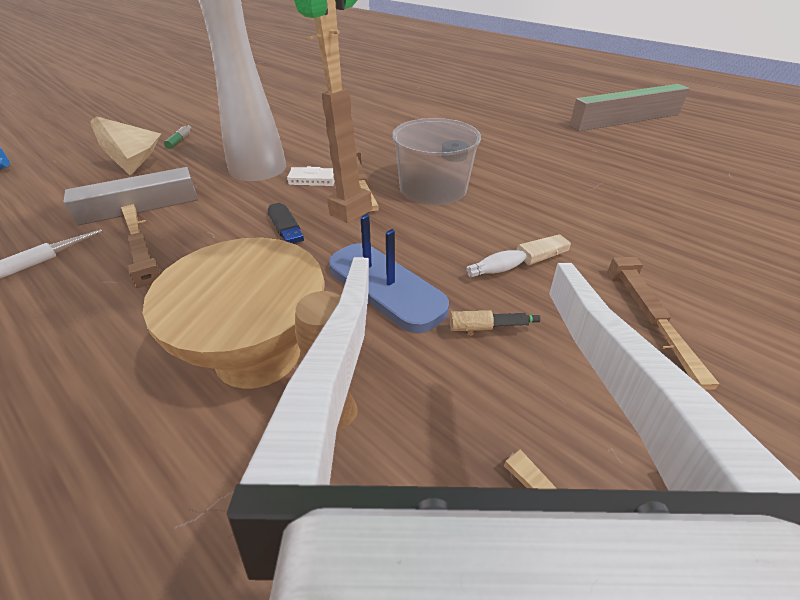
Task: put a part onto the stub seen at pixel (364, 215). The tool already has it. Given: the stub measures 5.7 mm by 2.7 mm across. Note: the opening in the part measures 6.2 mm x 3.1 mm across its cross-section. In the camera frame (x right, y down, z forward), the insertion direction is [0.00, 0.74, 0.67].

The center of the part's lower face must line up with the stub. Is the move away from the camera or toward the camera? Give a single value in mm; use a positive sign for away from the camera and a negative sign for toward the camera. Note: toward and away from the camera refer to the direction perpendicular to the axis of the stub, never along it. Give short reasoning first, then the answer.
Leading end at [351, 212], stub at [364, 215]
Gap along the axis ≈ 28.7 mm
Pushed straight on, it lands at [355, 265]
Its miss has a component of 48.8 px toward the camera
Scale that way ≈ 1.11 px/mm
Offset = 48.8 / 1.11 = 44.0 mm
Final answer: 44.0
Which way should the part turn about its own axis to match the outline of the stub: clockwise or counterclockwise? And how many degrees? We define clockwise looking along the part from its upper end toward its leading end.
Clockwise, 4°
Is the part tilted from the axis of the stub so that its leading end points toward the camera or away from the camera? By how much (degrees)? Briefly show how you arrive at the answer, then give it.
If it were straight, the part would be seen about 59° from end-on
It's seen about 61° from end-on
Its upper end leans 61 - 59 = 2° away from the camera, so its leading end points toward the camera
Final answer: Toward, 2°
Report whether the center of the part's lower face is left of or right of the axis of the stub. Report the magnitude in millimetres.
Left, 6.5 mm
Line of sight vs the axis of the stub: 59°
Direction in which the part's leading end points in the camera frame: [0.05, 0.76, 0.64]
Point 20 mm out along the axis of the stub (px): [362, 182]
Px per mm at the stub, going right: 1.8
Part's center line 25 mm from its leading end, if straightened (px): [346, 156]
